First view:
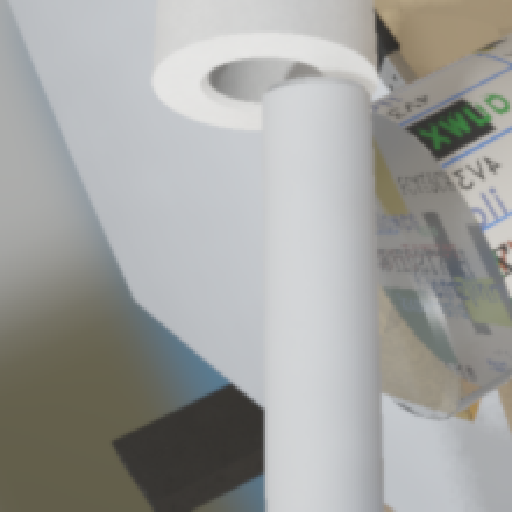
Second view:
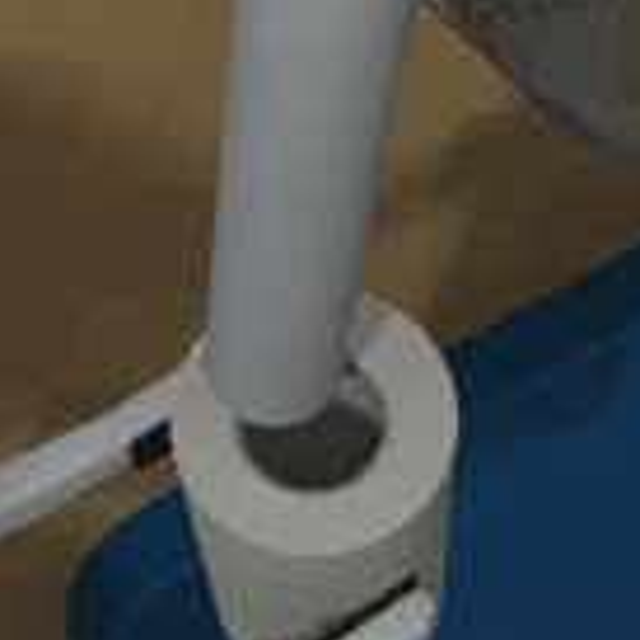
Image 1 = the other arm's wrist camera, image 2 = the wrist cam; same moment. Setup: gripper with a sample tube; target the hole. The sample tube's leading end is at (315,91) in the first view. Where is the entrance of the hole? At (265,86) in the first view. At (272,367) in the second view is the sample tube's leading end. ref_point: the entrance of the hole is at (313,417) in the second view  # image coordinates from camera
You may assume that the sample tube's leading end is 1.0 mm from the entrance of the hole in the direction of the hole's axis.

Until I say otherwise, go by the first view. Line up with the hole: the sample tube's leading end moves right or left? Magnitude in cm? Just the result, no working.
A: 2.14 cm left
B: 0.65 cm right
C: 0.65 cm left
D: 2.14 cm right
C
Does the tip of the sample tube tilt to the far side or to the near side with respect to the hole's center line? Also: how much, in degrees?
8° to the near side
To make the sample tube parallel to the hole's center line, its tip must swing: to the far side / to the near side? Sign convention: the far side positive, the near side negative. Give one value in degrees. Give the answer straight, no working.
8
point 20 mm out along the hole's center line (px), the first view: (265,233)
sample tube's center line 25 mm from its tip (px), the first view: (320,285)
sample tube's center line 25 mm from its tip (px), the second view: (289,248)
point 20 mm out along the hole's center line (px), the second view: (306,345)
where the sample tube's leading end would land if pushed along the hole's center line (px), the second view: (272,371)
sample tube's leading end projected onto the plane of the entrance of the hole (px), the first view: (315,84)
